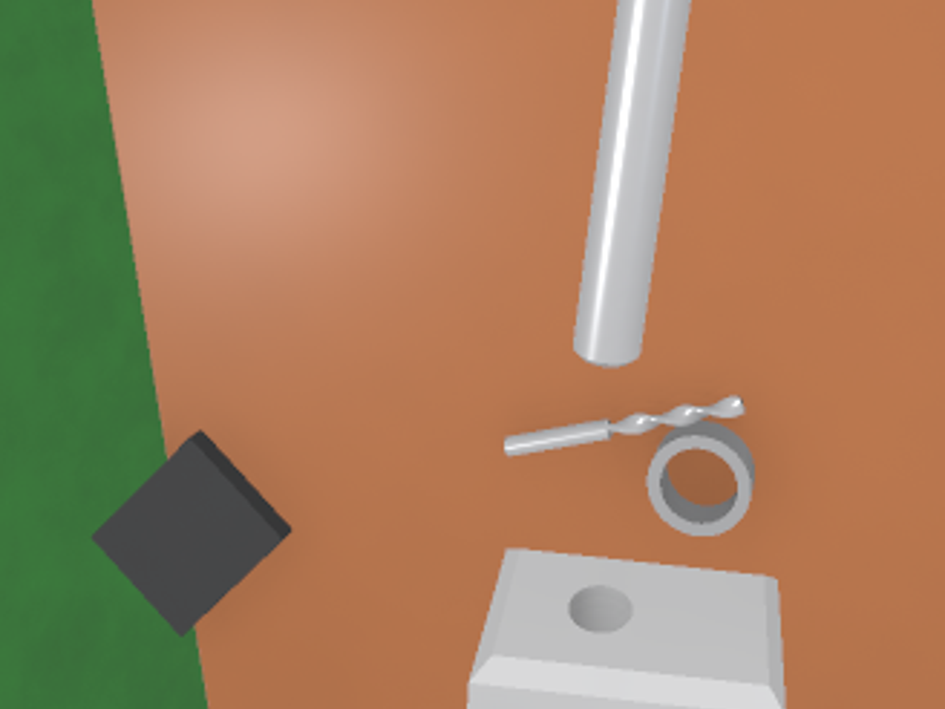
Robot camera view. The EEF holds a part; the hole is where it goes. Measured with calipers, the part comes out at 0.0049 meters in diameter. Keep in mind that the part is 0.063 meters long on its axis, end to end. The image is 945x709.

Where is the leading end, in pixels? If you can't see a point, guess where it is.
(605, 354)
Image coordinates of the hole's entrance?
(600, 608)
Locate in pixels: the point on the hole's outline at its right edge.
(632, 610)
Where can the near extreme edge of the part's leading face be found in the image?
(604, 366)
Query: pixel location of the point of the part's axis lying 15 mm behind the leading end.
(632, 158)
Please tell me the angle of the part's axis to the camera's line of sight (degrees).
65
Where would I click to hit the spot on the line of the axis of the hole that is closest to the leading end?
(626, 343)
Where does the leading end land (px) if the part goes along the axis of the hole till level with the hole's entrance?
(581, 624)
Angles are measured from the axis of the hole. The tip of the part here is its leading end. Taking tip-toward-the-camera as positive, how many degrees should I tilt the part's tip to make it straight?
-5 degrees
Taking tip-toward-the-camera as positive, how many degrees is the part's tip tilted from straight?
5 degrees
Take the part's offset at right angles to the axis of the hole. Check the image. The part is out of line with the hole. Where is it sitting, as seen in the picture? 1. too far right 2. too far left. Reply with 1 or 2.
2
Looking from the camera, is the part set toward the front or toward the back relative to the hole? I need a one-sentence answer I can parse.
It is set toward the front.
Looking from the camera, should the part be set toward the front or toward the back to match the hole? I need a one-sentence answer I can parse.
It should be set toward the back.
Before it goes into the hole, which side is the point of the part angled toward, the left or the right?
It's angled toward the left.
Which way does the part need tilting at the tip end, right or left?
Right
